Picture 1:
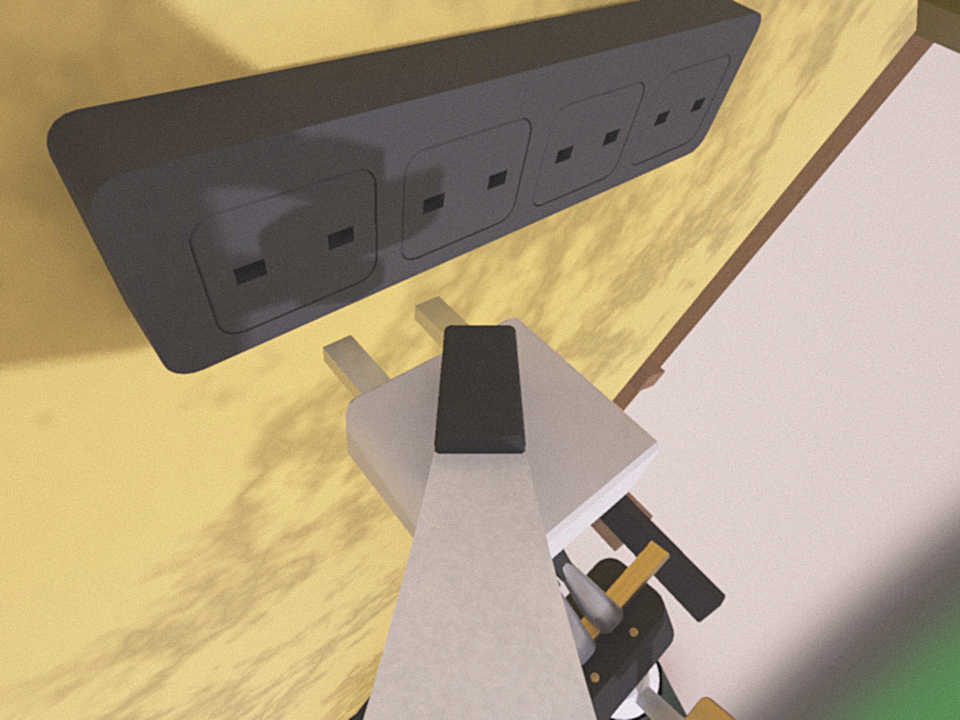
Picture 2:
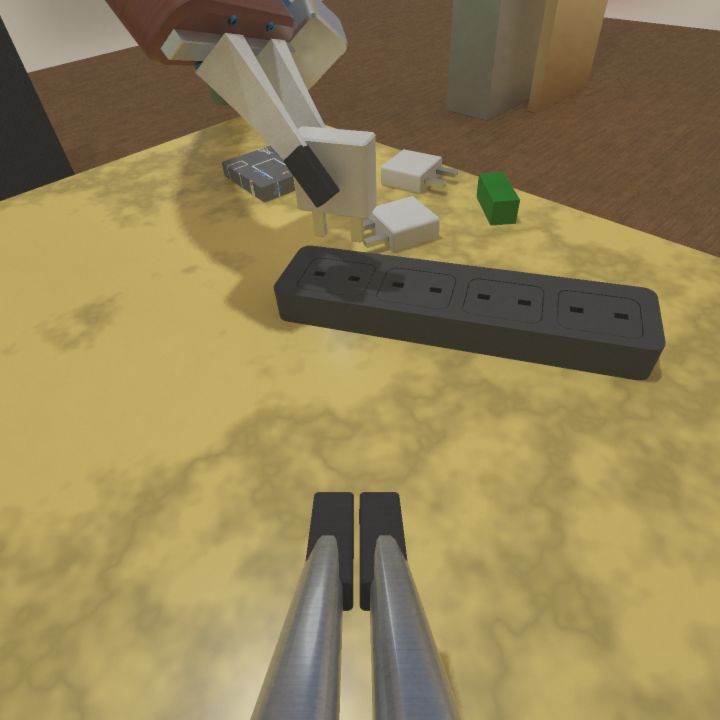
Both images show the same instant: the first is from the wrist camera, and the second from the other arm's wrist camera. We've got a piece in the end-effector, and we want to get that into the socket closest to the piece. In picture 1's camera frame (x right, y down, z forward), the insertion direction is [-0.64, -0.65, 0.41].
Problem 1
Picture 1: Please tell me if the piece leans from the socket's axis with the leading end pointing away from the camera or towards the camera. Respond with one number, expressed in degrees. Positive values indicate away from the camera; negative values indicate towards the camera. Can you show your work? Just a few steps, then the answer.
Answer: If it were straight, the piece would be seen about 57° from end-on
It's seen about 55° from end-on
Its back end leans 57 - 55 = 2° towards the camera, so its leading end points away from the camera
Final answer: 2

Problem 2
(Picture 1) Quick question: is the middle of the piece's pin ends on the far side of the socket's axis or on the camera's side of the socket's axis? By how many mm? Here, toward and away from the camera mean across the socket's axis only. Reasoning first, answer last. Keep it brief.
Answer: Picture 1: leading end at (382, 325), socket at (297, 254)
Picture 2: leading end at (339, 238), socket at (336, 276)
Let g be the gap along the axis, d the offset away from picture 1's camera, and s the offset to the right in picture 1
s ≈ 3.5 mm
In picture 1 it looks 21.3 mm out along the axis: 0.72 g + 0.69 d - 0.01 s = 21.3
In picture 2 it looks 20.9 mm out along the axis: 0.82 g - 0.57 d + 0.03 s = 20.9
Solving: g = 27.2 mm, d = 2.6 mm
Final answer: 2.6 mm to the far side

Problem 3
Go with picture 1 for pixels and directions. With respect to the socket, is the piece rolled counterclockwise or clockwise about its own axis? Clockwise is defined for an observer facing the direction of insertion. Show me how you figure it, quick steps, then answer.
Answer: Across its leading end, its midline runs from (321, 352) to (436, 301)
Matched to the socket, that would run from (322, 354) to (436, 299)
So it's rolled about 3° clockwise
Final answer: clockwise

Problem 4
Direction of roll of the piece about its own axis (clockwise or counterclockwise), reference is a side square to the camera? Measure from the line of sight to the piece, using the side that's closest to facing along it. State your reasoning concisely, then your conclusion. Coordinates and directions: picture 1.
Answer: Across its leading end, its midline runs from (321, 352) to (436, 301)
Square to the camera, that would run from (332, 371) to (432, 279)
So it's rolled about 30° clockwise
Final answer: clockwise

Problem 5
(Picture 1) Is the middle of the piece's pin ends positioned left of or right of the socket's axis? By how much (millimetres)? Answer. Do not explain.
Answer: 3.5 mm right

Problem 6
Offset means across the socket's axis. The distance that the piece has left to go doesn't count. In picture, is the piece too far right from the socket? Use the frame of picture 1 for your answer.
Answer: Yes
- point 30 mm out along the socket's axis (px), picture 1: (372, 340)
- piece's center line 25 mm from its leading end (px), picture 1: (458, 404)
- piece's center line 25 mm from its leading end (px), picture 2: (336, 195)
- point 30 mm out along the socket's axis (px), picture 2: (332, 231)
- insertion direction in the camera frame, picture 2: [0.05, 0.71, 0.70]
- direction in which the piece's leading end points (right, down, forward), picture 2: [0.04, 0.73, 0.68]
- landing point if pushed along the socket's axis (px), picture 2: (343, 277)
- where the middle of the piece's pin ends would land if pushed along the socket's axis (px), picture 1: (315, 250)
